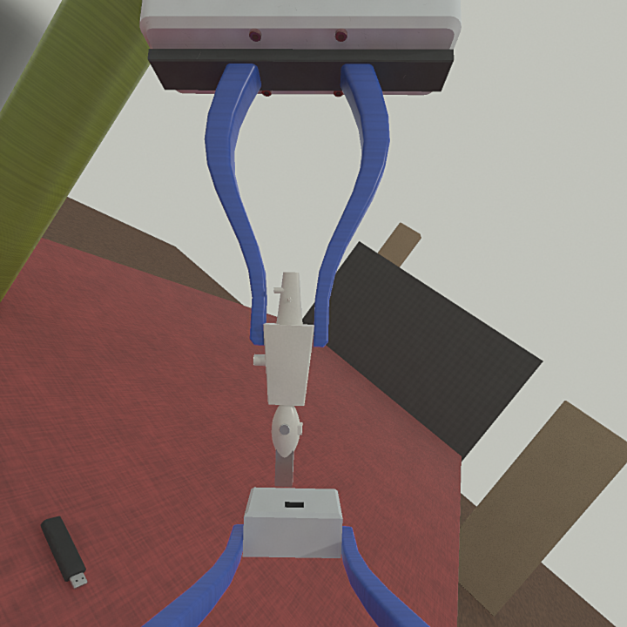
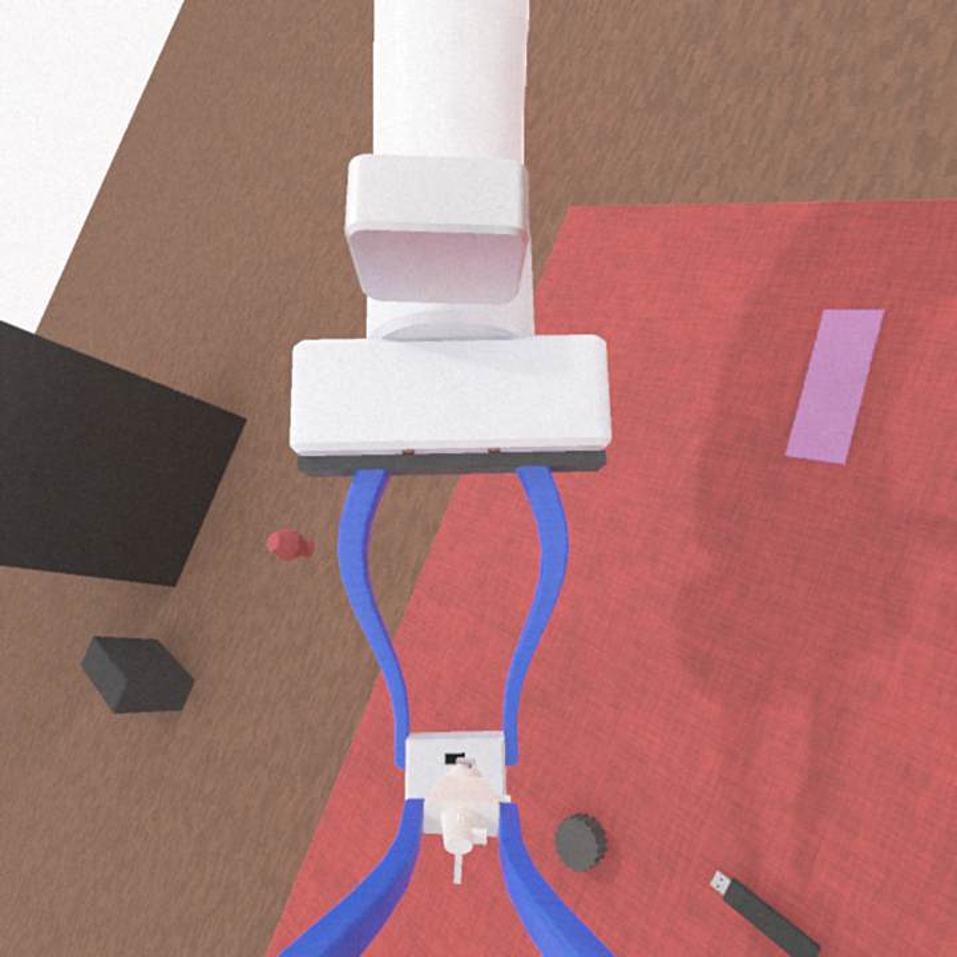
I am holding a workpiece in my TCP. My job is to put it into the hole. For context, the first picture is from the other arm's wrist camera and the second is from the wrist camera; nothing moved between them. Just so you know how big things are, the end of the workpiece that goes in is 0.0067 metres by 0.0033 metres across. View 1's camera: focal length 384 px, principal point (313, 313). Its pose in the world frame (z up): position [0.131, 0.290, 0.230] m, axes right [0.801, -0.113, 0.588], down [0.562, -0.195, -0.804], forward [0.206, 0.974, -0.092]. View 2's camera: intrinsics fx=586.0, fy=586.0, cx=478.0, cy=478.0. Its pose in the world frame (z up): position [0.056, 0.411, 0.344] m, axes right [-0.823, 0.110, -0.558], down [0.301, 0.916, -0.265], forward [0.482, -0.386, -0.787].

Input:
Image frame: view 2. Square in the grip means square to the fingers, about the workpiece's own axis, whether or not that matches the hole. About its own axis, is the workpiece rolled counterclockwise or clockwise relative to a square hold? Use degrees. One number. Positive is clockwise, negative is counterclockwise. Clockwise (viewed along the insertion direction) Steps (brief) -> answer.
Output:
Across its tip, its midline runs from (456, 762) to (475, 763)
Square in the fingers, that would run from (456, 762) to (475, 763)
So it's rolled about 0°
So: 0
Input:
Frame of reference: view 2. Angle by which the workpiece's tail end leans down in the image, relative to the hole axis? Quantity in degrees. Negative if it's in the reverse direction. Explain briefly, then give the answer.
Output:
Tip at (466, 762)
50 mm back along its center line: (462, 803)
If it were straight, that would be at (462, 803)
The difference has a component of 0.0 px up in the image
At about 4.08 px/mm, that's 0.0 / 4.08 = 0.0 mm
Its tail end leans asin(0.0 / 50) = 0° that way
So: 0
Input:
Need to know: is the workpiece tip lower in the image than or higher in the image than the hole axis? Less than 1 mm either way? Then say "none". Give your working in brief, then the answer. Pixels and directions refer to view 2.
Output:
Tip at (466, 762), hole at (454, 758)
Gap along the axis ≈ 7.9 mm
Pushed straight in, it lands at (466, 758)
Its miss has a component of 0.7 px up in the image
Scale that way ≈ 2.96 px/mm
Offset = 0.7 / 2.96 = 0.2 mm
So: none
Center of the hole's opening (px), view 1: (294, 504)
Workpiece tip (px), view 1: (283, 484)
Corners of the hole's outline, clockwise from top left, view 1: (284, 501), (303, 502), (304, 507), (284, 507)
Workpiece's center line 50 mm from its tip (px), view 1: (288, 356)
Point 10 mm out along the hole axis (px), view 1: (295, 479)
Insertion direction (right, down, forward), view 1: [-0.04, 1.00, 0.04]
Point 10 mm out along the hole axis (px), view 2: (453, 764)
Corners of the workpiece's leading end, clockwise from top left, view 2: (457, 757), (475, 758), (475, 768), (456, 767)
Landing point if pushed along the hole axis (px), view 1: (283, 504)
